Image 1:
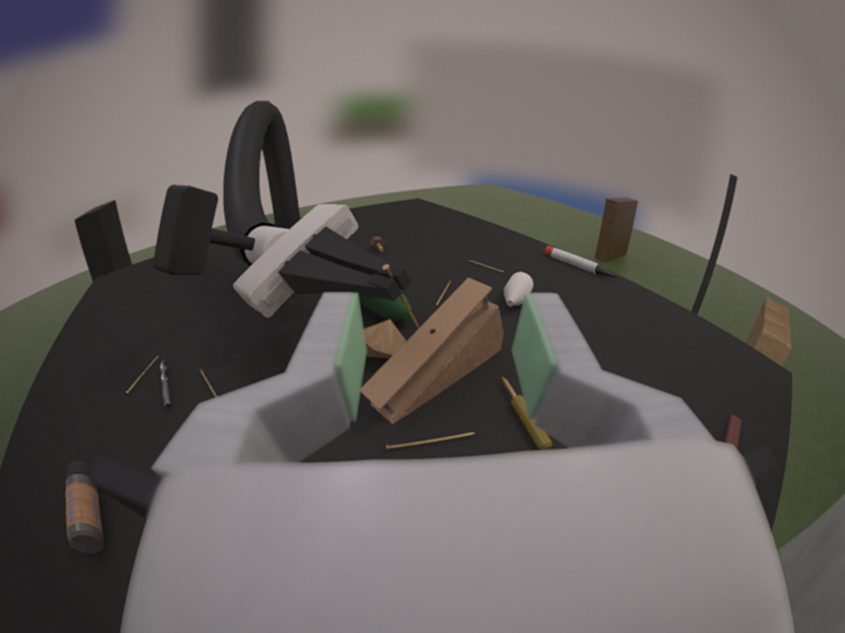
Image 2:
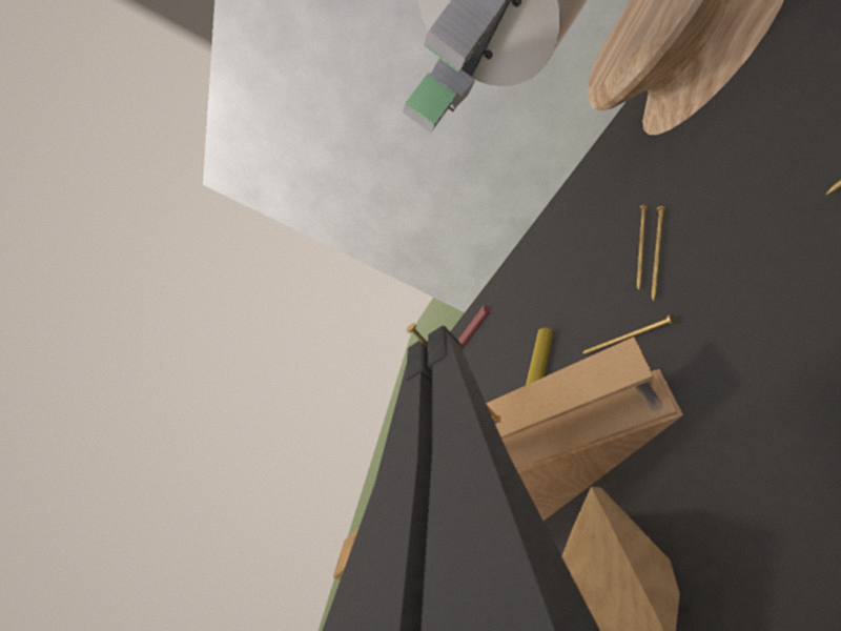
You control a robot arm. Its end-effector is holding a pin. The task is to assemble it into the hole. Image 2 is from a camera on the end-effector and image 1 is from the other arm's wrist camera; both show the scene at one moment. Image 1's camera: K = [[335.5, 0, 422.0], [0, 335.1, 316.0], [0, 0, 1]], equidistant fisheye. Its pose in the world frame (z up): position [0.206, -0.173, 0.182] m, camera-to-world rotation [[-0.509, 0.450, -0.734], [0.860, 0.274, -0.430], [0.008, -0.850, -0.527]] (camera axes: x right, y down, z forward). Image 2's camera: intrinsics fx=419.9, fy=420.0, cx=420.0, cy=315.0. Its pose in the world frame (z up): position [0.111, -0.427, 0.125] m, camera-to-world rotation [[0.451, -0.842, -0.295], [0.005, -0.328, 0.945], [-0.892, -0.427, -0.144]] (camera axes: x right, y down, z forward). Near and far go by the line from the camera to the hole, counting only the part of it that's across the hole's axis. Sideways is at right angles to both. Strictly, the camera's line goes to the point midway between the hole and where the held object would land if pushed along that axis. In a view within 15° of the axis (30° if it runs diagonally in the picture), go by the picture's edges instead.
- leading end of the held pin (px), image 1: (418, 327)
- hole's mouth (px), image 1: (432, 331)
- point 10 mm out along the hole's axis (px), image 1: (428, 322)
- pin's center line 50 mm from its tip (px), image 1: (391, 278)
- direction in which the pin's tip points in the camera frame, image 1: [0.31, 0.63, 0.71]
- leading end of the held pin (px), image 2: (501, 422)
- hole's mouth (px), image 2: (496, 419)
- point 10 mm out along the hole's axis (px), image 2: (483, 405)
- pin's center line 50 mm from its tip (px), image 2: (426, 344)
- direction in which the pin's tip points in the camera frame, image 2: [0.63, 0.68, 0.38]
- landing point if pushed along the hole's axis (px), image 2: (506, 428)
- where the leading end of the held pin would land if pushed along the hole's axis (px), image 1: (420, 331)
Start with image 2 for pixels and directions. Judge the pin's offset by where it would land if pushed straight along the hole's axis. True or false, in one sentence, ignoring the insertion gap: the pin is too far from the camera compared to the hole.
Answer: False, it is not too far from the camera.
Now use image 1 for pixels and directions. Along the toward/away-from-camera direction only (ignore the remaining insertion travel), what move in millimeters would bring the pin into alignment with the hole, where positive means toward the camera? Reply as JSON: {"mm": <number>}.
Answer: {"mm": 4.8}
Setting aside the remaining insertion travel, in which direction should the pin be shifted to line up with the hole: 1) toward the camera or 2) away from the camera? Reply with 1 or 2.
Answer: 1
